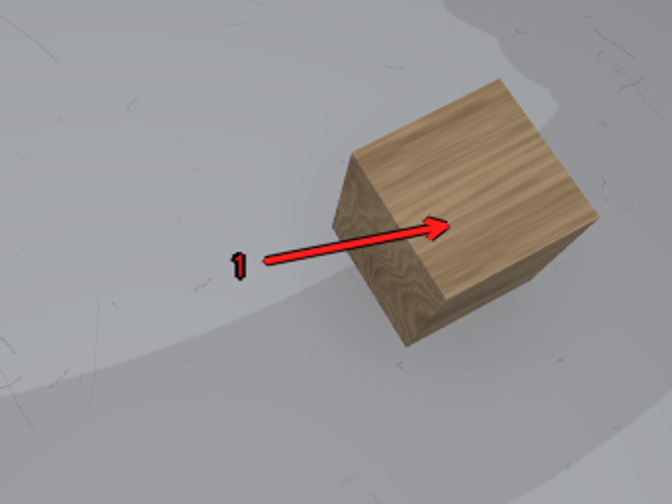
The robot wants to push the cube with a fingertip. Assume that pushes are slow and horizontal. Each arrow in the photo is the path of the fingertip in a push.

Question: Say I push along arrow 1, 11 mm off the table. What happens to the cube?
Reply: It slides, and turns clockwise by about 25° (seen from above).

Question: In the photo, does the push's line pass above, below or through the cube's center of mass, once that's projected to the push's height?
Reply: Above it

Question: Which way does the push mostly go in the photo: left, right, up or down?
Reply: right

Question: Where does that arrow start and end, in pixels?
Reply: From (266, 260) to (444, 225)
